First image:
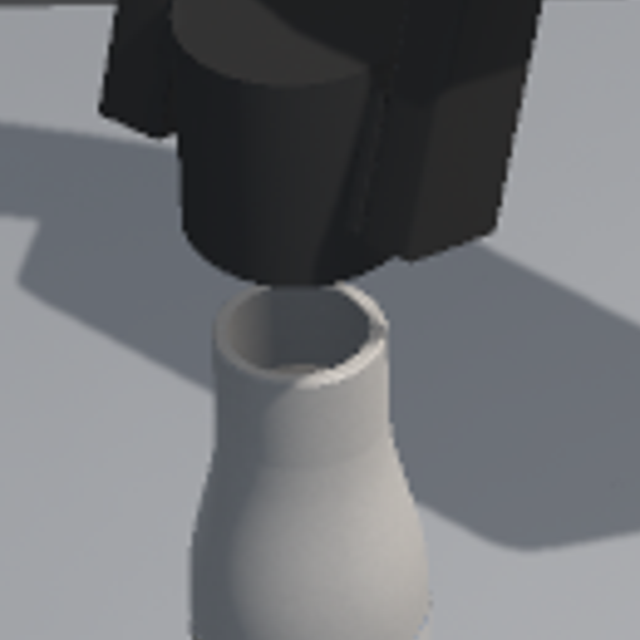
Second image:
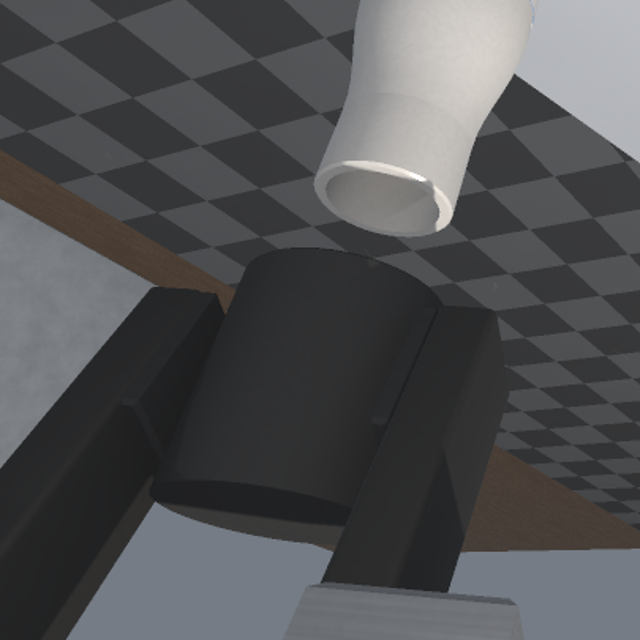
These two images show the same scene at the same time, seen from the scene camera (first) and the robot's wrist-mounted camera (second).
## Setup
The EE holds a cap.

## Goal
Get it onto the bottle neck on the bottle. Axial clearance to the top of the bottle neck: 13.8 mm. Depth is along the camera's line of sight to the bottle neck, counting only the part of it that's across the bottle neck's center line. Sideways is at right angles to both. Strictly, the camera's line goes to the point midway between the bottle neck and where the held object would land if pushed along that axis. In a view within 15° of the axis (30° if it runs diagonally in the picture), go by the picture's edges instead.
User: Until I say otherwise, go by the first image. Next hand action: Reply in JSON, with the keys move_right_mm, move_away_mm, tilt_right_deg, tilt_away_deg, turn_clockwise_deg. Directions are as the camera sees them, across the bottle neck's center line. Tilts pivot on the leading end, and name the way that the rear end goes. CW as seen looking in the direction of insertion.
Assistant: {"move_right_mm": -0.5, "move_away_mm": -0.6, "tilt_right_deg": 0, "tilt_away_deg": 0, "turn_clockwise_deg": 0}
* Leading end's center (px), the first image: (299, 217)
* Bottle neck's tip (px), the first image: (298, 328)
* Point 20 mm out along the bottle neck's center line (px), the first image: (292, 170)
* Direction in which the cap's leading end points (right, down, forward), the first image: [0.00, 0.73, 0.69]
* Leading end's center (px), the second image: (348, 295)
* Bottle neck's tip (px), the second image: (383, 202)
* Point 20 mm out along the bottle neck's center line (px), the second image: (333, 347)
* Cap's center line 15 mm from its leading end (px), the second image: (305, 420)
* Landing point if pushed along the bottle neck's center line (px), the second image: (381, 199)
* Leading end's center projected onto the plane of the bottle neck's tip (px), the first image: (303, 324)
